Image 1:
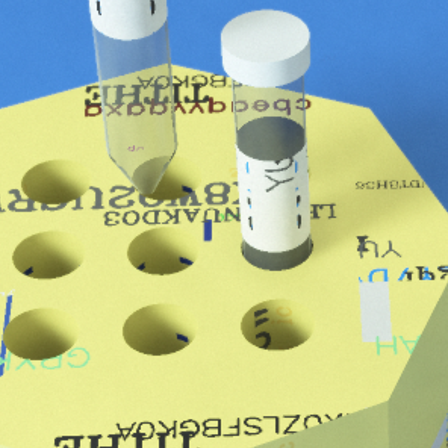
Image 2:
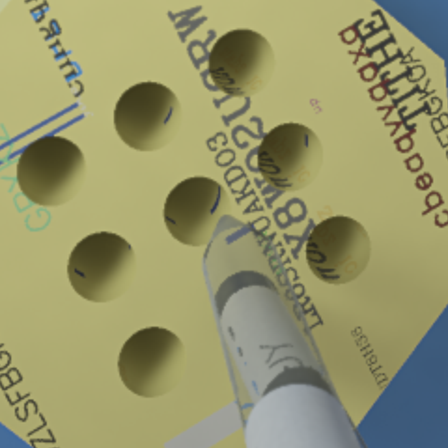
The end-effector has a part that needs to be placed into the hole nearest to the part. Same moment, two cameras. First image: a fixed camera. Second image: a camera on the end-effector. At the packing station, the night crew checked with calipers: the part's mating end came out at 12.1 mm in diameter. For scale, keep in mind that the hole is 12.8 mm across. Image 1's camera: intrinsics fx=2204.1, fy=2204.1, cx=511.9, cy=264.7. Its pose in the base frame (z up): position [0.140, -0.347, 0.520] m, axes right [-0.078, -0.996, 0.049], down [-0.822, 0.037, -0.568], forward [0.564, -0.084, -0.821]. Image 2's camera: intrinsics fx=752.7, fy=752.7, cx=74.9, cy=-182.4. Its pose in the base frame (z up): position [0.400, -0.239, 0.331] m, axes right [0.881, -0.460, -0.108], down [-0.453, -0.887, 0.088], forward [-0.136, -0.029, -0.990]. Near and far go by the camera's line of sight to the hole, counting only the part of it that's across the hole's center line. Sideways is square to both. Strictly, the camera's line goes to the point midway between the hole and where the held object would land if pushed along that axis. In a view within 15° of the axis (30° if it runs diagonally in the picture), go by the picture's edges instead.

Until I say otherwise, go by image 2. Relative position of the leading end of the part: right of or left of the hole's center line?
Right

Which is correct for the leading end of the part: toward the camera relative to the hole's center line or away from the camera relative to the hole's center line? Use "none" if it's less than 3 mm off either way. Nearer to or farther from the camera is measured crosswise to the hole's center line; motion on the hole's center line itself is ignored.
none

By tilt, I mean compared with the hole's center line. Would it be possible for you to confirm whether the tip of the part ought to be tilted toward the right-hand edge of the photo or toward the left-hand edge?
It ought to be tilted toward the left-hand edge.
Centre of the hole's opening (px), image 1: (163, 250)
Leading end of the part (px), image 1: (146, 188)
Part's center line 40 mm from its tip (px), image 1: (129, 20)
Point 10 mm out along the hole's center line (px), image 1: (159, 208)
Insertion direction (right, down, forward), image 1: [-0.03, 0.74, 0.67]
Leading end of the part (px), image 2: (227, 223)
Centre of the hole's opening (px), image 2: (197, 211)
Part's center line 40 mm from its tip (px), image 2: (294, 424)
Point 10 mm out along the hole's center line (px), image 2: (212, 240)
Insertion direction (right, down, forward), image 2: [-0.09, 0.02, 1.00]
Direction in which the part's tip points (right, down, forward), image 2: [0.00, -0.05, 1.00]
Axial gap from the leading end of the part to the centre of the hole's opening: 12 mm
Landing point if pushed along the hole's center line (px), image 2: (208, 190)
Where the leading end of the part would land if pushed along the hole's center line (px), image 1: (151, 237)

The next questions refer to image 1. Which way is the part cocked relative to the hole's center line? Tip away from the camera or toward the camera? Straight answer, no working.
Away
